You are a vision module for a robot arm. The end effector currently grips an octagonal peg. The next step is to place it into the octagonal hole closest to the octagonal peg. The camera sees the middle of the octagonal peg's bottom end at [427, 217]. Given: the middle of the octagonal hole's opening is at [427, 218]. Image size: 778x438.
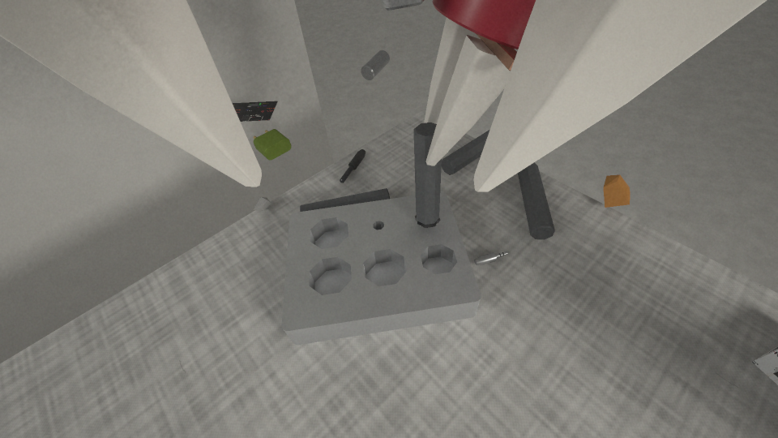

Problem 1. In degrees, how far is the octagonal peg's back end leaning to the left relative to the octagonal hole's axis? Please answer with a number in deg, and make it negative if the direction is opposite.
1

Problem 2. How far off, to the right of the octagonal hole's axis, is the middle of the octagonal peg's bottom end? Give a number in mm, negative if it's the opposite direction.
0.0

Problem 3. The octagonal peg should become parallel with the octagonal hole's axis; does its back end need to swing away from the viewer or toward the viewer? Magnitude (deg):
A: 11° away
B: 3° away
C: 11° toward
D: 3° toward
D
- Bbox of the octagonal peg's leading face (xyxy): [417, 210, 437, 224]
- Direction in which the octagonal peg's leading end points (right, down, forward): [0.08, 0.69, 0.72]
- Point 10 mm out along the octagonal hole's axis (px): [427, 211]
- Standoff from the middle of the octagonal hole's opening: 1.7 mm
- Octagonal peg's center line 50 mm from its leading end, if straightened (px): [428, 180]
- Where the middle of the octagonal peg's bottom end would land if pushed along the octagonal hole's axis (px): [427, 218]
